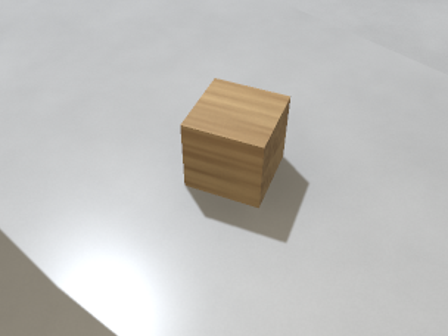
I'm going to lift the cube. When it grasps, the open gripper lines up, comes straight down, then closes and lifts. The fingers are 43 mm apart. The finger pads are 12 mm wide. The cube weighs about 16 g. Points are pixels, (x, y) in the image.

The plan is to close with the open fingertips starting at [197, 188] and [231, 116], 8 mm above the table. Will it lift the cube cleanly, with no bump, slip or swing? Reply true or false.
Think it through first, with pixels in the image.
Way in: clear.
The fingers overlap it by 22 mm from their tips.
Width at the pads: 30 mm
Once gripped, the pads press on it head-on.
Weight: about 16 g
Center of mass: [236, 141], 10 mm horizontally from the middle of where it's gripped
The pads can hold that.
Answer: true
